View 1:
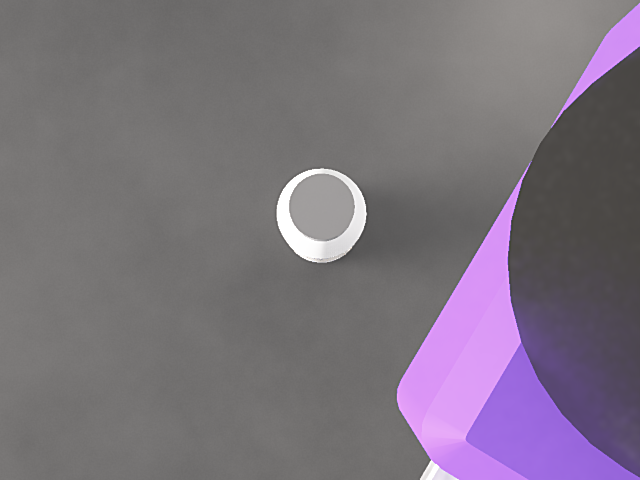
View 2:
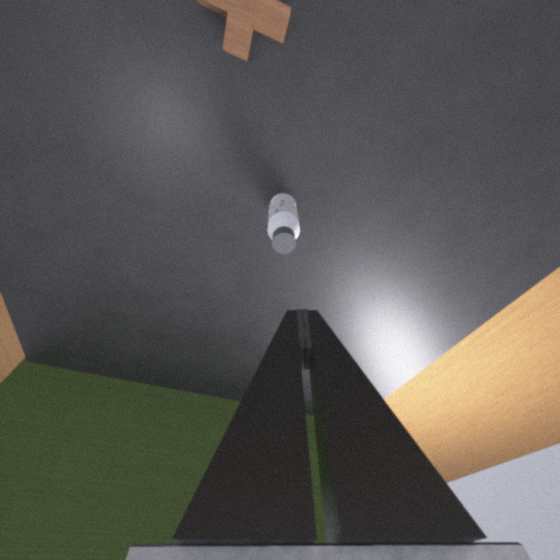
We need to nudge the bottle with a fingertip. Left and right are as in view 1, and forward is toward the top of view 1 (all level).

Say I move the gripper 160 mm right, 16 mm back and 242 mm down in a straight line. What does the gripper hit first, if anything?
Nothing
